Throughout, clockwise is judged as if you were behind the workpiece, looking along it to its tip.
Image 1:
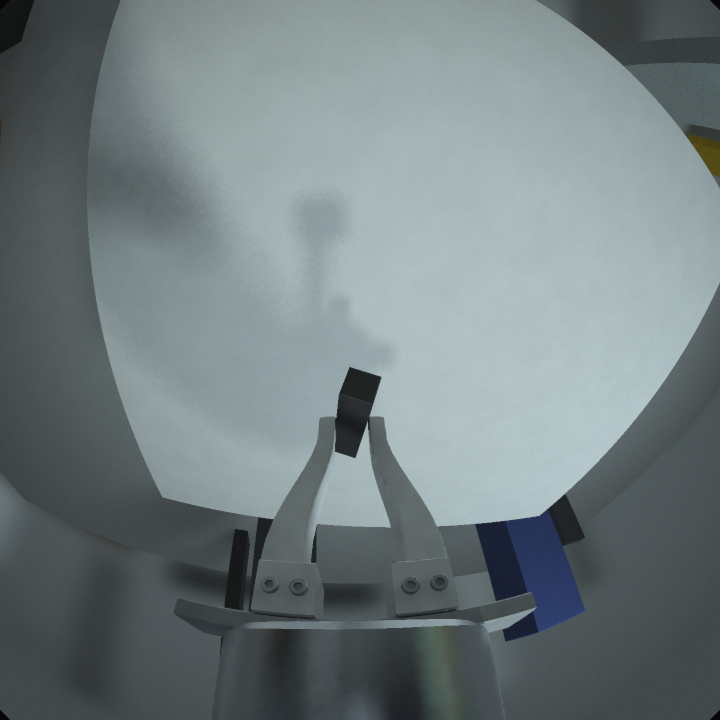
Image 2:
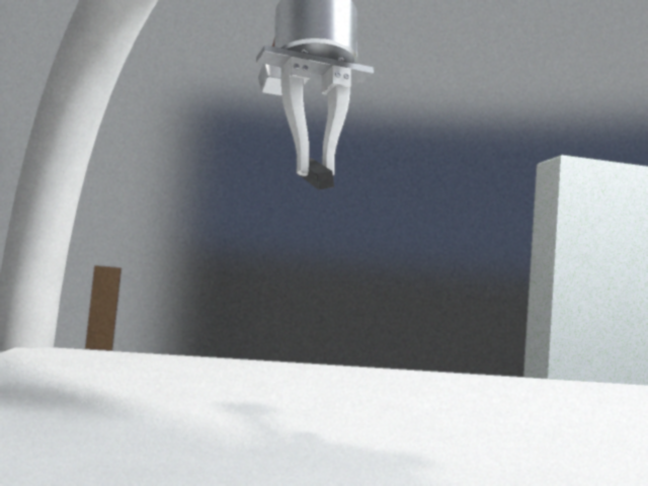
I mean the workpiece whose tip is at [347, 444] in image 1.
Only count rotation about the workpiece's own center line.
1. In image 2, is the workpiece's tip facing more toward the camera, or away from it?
toward
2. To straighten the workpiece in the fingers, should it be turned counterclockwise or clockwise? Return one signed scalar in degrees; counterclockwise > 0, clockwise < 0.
18
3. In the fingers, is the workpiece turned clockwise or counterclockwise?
clockwise
